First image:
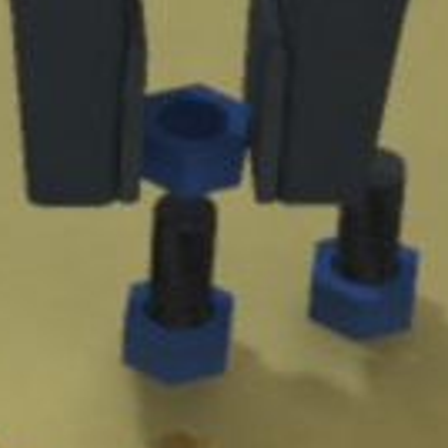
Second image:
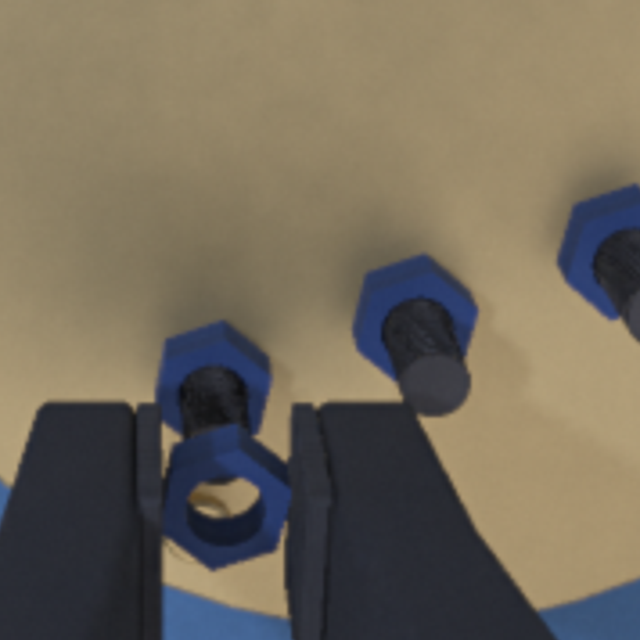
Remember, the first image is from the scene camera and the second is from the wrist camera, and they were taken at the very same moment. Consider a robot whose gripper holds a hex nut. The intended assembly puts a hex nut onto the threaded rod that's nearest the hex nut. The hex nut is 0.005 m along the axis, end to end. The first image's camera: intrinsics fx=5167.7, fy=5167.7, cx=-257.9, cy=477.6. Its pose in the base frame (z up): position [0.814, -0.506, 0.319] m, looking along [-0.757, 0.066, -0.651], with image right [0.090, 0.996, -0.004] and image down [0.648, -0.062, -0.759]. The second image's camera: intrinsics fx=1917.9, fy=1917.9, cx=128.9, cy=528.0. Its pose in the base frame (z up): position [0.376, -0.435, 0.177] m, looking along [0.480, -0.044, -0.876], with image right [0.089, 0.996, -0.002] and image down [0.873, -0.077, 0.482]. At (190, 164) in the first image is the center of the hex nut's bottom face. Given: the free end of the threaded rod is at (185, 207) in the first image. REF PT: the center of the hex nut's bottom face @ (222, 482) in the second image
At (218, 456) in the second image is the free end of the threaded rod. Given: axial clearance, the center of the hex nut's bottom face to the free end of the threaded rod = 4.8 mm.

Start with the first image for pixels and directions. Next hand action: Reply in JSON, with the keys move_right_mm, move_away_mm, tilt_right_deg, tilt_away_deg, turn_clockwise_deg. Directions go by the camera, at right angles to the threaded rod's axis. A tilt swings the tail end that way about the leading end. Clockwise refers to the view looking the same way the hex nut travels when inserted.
{"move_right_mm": -0.2, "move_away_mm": -0.1, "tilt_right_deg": 0, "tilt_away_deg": 0, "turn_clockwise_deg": 0}
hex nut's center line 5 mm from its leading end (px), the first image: (193, 119)
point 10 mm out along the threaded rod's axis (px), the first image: (191, 118)
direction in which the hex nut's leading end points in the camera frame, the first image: [0.00, 0.76, 0.65]
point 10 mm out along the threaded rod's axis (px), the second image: (223, 513)
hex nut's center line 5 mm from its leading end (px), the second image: (225, 511)
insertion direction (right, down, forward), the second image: [0.00, -0.48, 0.88]
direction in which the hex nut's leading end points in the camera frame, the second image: [0.00, -0.48, 0.88]
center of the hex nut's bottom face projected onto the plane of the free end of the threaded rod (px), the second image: (220, 455)
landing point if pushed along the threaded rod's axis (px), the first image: (187, 207)
